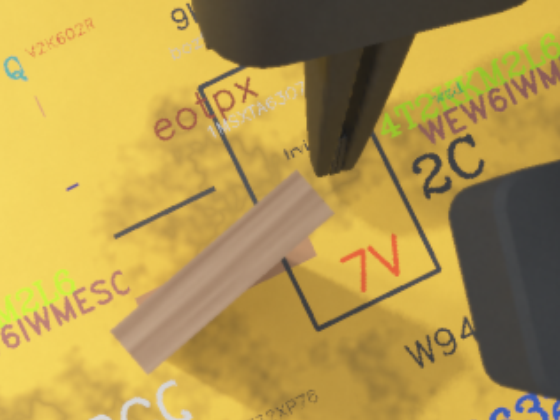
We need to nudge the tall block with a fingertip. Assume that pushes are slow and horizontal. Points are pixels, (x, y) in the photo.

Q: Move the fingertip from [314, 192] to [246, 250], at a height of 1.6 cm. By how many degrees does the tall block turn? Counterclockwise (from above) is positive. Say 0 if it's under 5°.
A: 0
